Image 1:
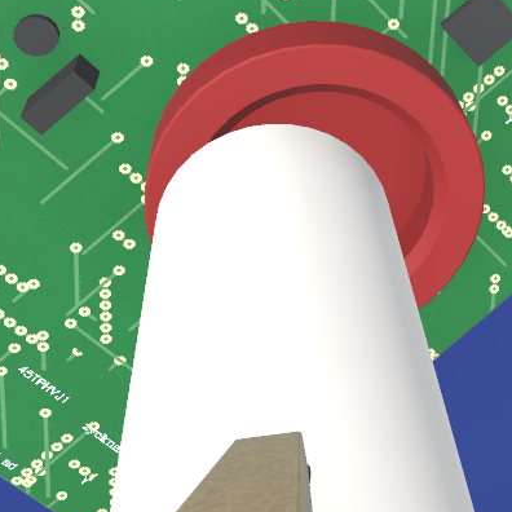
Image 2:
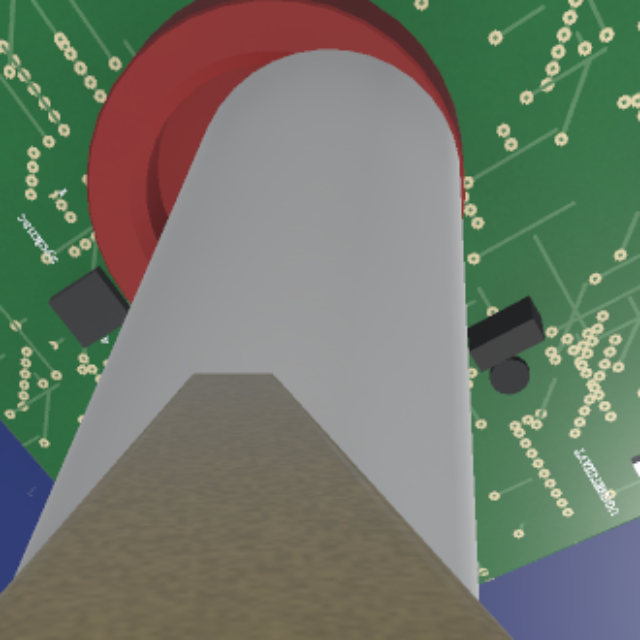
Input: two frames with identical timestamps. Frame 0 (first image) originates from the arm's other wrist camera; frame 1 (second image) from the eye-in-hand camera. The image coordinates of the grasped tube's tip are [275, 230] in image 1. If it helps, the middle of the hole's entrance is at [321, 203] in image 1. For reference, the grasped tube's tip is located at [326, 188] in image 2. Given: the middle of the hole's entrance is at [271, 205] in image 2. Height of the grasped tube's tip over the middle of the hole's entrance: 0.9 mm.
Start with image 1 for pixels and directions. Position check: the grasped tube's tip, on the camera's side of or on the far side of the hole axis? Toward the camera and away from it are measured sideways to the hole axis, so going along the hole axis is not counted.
far side
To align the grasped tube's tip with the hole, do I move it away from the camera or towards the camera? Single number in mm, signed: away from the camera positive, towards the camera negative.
-3.4
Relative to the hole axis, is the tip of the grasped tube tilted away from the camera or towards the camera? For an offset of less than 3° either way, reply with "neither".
neither
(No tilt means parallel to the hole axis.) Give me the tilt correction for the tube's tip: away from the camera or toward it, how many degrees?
Toward the camera, 2°
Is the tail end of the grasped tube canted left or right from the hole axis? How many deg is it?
0°
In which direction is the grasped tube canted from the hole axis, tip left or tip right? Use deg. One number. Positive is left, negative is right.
0
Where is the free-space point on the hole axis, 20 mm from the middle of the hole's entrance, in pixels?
[330, 262]
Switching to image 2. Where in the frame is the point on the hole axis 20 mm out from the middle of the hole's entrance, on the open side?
[255, 261]
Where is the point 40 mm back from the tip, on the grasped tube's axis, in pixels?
[301, 326]
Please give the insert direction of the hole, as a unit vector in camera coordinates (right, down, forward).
[0.14, -0.61, 0.78]
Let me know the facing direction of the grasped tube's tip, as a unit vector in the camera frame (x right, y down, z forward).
[0.14, -0.64, 0.76]
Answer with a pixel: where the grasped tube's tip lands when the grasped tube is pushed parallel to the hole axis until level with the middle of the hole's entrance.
[326, 186]
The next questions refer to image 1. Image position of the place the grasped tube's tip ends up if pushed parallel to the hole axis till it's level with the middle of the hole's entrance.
[275, 228]
